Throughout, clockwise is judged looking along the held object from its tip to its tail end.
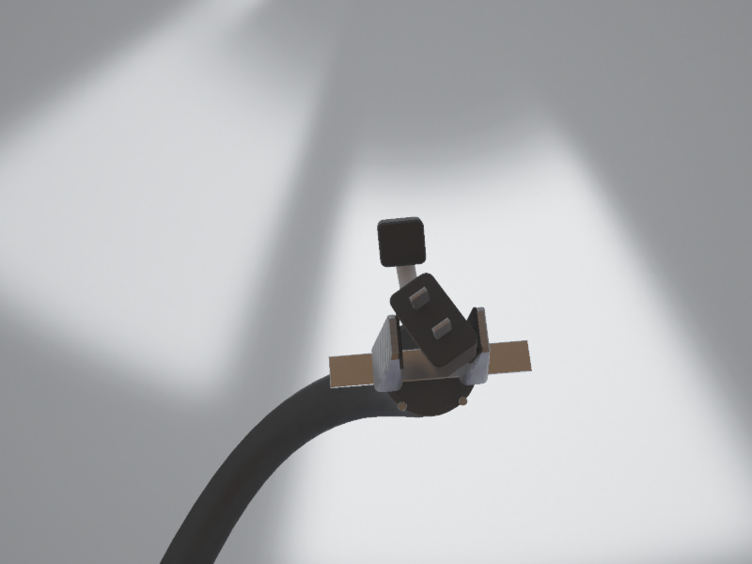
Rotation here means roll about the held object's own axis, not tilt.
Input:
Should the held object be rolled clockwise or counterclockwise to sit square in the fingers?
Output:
clockwise
